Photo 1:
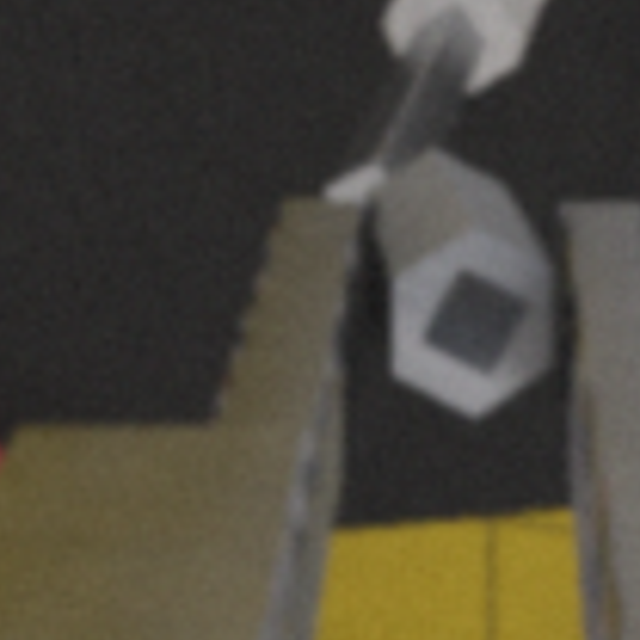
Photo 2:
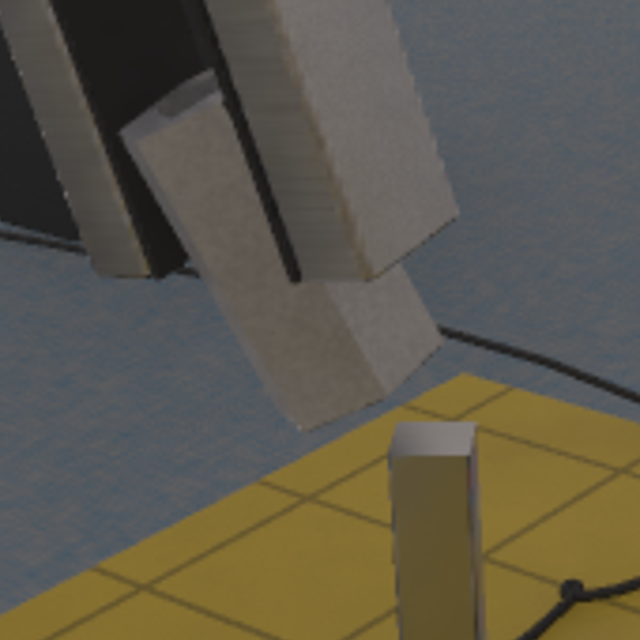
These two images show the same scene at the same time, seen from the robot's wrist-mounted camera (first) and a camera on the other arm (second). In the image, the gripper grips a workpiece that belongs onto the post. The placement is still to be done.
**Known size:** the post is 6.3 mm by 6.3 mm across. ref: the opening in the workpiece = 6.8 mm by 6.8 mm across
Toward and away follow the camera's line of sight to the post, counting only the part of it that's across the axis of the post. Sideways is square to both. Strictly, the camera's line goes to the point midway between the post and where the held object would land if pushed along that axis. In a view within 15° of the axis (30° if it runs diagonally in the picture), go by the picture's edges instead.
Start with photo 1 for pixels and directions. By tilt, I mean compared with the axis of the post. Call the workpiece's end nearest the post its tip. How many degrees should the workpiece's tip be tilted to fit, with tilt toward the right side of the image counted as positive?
13°
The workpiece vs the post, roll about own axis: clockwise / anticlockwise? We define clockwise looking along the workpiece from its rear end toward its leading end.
anticlockwise
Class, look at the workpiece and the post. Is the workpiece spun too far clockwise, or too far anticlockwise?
anticlockwise
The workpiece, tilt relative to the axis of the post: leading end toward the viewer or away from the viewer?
away
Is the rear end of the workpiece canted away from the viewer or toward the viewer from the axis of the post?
toward
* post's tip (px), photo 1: (367, 202)
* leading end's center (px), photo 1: (432, 228)
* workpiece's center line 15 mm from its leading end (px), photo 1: (455, 277)
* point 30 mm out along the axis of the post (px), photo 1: (272, 390)
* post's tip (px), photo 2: (432, 438)
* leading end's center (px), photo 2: (362, 380)
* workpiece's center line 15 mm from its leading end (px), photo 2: (271, 220)
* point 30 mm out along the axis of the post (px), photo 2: (411, 68)
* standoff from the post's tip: 3.2 mm
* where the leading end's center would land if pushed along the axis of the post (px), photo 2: (364, 417)
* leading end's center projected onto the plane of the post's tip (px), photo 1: (440, 211)
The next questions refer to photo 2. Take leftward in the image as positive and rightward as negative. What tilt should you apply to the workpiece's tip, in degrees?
25°
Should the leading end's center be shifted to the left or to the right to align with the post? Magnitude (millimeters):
5.2 mm right
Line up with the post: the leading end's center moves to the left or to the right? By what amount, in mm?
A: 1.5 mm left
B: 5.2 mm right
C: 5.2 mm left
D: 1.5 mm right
B
